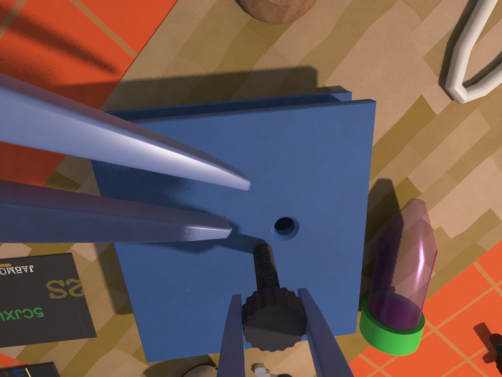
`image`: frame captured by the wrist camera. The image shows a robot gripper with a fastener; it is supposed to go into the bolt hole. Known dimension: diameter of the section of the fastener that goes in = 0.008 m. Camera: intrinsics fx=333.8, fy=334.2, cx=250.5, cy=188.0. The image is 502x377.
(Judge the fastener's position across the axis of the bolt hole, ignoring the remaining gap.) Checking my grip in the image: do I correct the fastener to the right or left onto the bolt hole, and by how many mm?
Right, 11.4 mm
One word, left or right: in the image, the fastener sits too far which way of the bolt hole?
left
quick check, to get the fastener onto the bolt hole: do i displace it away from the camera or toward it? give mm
toward the camera, 5.5 mm
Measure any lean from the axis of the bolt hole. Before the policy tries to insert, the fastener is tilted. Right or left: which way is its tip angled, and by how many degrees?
Right, 3 degrees
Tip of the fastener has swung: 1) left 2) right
2
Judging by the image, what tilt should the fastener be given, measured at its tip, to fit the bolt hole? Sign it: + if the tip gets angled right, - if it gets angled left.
-3°
